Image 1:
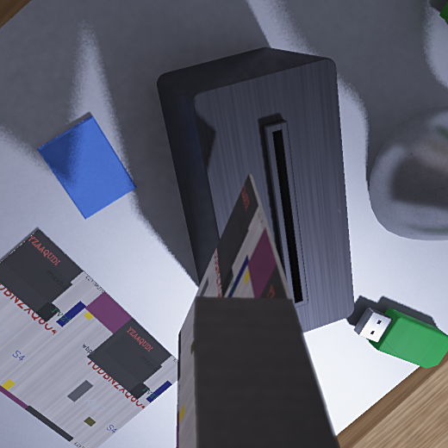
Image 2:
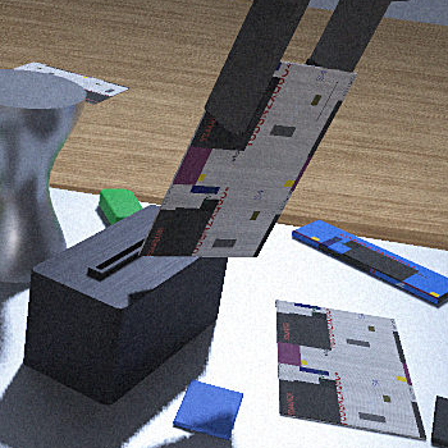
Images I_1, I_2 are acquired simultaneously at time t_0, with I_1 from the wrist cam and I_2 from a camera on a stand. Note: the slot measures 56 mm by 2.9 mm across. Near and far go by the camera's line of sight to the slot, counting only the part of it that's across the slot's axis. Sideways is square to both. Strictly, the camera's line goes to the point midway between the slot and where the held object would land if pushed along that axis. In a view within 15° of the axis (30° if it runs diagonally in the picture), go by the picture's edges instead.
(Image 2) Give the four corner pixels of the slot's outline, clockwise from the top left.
[94, 267], [172, 221], [178, 224], [101, 270]

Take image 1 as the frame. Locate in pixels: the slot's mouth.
[288, 222]

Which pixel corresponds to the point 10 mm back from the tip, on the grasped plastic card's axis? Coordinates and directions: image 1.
[214, 277]

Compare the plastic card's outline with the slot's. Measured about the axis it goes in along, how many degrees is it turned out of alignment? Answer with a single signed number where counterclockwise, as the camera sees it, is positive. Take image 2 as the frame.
-31 degrees

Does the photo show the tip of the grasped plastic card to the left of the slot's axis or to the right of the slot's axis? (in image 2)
right

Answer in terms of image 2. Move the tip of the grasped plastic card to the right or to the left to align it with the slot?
left

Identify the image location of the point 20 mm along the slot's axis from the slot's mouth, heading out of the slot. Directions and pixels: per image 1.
[323, 249]

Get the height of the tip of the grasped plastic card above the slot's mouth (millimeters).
4

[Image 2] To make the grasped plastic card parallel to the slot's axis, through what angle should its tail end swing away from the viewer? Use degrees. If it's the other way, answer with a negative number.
9

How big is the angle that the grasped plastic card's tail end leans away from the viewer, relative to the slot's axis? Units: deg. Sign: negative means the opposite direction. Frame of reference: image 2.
-9

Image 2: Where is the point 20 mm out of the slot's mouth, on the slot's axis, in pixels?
[145, 197]

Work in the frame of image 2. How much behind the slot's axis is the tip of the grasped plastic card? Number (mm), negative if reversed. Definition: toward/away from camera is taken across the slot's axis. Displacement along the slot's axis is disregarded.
-10

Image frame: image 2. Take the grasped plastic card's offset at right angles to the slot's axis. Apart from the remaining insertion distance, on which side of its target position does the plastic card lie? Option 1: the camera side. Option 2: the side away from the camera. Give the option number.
1

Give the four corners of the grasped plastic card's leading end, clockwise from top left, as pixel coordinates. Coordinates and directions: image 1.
[246, 177], [249, 178], [182, 331], [179, 330]

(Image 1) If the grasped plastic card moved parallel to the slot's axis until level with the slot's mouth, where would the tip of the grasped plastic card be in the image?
[208, 254]

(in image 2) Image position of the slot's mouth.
[139, 244]

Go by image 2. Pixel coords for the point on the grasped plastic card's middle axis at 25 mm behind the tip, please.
[225, 205]

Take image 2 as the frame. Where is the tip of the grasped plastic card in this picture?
[199, 256]

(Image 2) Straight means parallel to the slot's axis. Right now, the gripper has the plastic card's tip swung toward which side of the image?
Left

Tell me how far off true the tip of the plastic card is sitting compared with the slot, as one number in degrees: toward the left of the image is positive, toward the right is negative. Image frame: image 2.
14°

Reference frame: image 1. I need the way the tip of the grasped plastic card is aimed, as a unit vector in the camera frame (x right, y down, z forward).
[0.02, -0.42, 0.91]

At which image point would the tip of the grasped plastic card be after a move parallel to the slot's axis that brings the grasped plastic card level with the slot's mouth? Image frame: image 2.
[198, 265]

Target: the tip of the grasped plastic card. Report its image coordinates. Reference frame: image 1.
[212, 259]

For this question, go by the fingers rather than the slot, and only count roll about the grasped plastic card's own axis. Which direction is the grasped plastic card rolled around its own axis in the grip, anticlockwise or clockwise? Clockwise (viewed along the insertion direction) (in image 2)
clockwise

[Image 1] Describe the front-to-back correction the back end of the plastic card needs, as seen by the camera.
Leaning away from the camera

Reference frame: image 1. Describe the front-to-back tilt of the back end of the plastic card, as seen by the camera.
Leaning toward the camera
